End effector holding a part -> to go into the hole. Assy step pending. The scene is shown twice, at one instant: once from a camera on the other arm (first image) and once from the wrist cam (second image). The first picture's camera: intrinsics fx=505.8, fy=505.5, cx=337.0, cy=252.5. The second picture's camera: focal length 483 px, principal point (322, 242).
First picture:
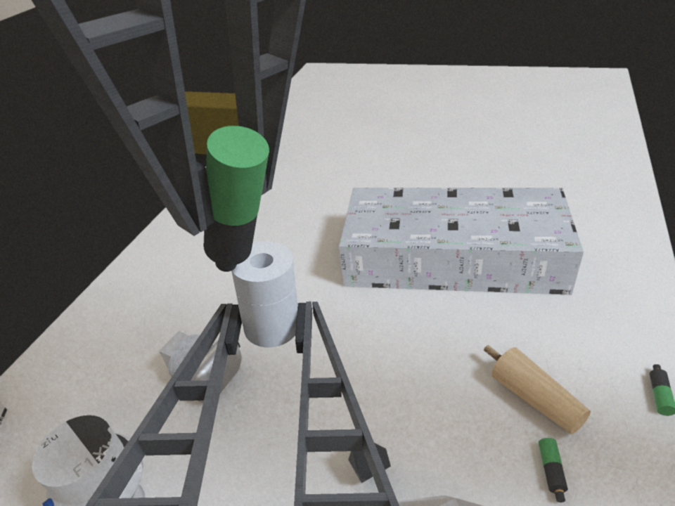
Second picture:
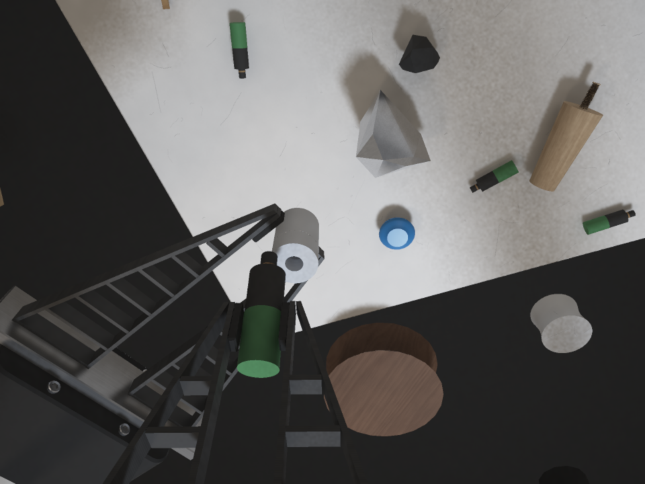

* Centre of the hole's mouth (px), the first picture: (261, 260)
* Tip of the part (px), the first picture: (226, 263)
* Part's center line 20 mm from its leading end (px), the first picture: (231, 209)
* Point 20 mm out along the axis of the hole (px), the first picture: (251, 192)
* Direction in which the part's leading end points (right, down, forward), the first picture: [-0.23, 0.60, 0.77]
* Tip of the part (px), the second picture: (269, 255)
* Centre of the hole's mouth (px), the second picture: (294, 263)
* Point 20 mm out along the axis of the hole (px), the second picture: (290, 303)
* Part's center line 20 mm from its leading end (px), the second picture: (264, 311)
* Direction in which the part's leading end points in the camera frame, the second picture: [0.01, -0.78, 0.62]
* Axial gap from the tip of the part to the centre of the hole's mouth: 2 mm
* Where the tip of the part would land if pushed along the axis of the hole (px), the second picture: (270, 252)
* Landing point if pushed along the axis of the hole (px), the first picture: (227, 269)
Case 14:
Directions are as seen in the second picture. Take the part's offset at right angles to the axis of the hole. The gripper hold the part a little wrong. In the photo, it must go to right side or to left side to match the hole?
Right side
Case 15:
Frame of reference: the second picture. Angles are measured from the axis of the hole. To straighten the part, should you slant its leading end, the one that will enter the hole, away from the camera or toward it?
away
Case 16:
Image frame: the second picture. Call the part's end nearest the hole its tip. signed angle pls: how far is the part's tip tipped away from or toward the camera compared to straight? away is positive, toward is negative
-19°
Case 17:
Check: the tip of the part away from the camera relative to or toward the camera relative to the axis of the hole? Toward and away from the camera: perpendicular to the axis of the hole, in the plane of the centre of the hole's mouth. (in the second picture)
Toward
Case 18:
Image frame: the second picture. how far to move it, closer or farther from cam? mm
farther, 3 mm
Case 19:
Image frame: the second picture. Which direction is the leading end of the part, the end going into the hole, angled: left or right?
left
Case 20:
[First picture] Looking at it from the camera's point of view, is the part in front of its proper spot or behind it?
front
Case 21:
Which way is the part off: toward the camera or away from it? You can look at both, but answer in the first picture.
Toward the camera, 1 mm.
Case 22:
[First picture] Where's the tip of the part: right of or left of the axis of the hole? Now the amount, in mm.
9 mm left
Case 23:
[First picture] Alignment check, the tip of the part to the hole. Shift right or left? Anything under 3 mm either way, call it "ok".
Right
